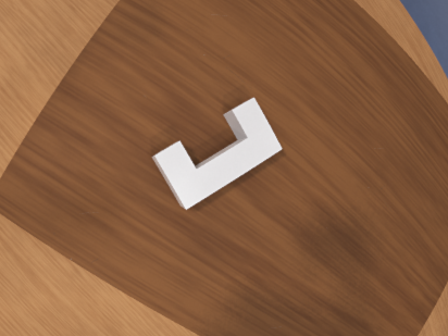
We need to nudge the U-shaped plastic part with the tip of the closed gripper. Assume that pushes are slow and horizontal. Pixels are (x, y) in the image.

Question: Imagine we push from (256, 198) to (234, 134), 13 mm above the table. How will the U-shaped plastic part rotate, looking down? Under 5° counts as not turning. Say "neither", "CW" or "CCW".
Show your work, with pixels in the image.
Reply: In the image, it goes mostly up.
The center of mass is at (220, 157).
The push's line passes right of the center of mass.
Pushing up, right of the center of mass, turns it counterclockwise.
Answer: CCW
